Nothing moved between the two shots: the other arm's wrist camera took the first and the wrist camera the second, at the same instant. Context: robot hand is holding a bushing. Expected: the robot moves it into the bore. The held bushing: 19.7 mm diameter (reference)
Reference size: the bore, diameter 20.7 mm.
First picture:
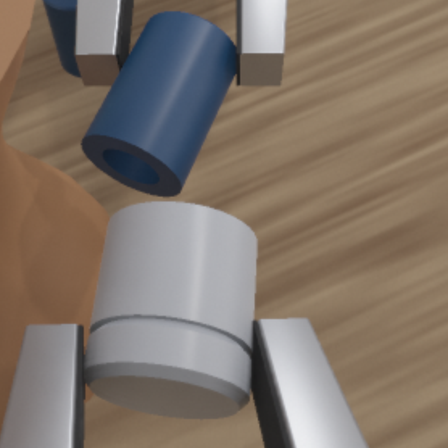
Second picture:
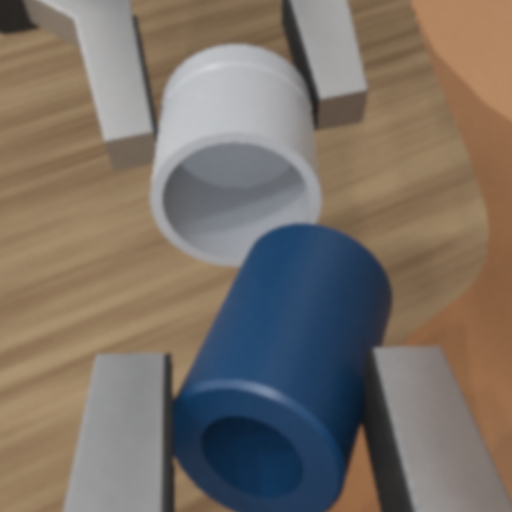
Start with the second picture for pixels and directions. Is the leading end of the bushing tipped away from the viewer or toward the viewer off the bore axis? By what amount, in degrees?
5 deg away
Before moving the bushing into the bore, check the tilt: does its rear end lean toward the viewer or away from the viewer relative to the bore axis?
toward
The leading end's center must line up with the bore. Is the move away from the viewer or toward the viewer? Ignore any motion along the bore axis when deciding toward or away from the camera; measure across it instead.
toward
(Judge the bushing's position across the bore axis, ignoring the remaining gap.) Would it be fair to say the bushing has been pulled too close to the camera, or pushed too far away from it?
pushed
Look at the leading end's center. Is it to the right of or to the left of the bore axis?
right
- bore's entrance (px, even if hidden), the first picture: [181, 237]
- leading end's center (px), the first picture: [130, 167]
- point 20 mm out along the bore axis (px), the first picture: [193, 132]
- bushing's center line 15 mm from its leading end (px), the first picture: [164, 99]
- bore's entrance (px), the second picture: [235, 202]
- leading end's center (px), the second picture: [316, 287]
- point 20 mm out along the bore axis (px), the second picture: [234, 306]
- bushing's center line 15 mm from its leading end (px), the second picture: [285, 367]
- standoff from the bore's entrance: 14 mm
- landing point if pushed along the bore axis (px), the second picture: [310, 217]
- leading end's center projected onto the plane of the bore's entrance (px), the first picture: [118, 238]
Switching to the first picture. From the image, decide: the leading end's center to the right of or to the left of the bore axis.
left
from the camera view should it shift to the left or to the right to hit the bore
to the right
